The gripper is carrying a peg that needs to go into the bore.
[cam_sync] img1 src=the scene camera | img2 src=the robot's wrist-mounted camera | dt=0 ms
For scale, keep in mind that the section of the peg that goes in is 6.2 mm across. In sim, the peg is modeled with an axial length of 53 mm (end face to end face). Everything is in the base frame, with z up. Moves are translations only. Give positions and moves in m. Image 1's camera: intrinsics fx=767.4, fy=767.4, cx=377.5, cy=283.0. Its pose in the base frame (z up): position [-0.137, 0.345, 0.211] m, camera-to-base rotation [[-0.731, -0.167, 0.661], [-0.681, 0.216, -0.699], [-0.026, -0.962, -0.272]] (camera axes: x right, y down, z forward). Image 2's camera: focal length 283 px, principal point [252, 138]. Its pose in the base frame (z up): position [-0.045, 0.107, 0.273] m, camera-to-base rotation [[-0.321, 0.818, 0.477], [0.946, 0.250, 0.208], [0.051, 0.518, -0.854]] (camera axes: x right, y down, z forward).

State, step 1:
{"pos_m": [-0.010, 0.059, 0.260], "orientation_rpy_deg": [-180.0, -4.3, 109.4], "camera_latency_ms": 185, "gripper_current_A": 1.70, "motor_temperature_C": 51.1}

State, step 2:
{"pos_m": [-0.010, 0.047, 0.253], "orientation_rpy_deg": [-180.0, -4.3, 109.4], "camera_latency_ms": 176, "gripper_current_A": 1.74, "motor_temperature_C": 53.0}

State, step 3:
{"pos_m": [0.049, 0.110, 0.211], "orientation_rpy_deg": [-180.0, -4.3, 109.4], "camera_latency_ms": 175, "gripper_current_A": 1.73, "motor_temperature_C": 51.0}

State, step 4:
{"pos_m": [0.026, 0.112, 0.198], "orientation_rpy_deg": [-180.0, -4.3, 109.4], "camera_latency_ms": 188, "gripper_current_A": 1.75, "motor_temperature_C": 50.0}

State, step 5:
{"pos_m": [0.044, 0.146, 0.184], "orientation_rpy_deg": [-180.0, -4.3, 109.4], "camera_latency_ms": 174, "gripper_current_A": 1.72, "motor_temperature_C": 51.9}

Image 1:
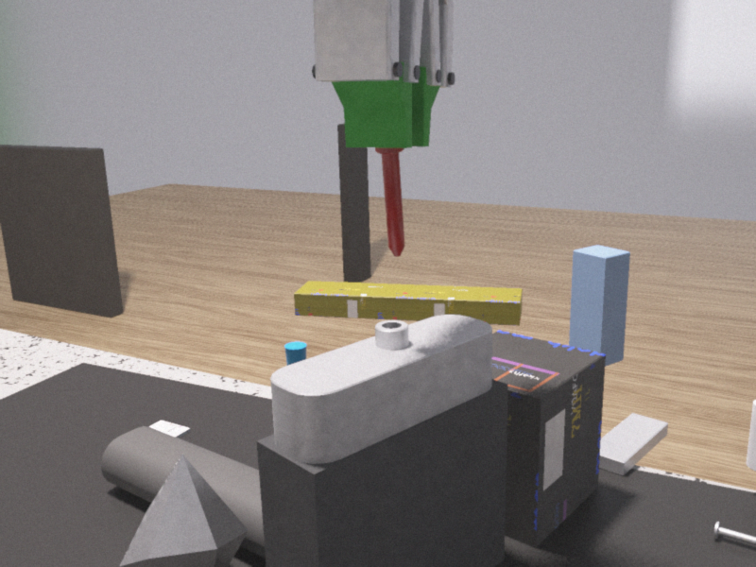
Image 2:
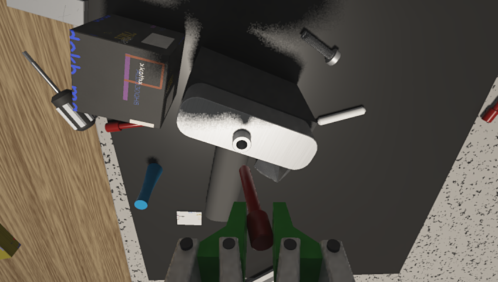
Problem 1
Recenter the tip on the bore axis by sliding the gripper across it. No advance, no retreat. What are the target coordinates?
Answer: [0.047, 0.147, 0.184]
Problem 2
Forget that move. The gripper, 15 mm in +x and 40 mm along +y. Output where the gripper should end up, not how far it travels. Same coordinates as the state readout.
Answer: [0.059, 0.186, 0.184]
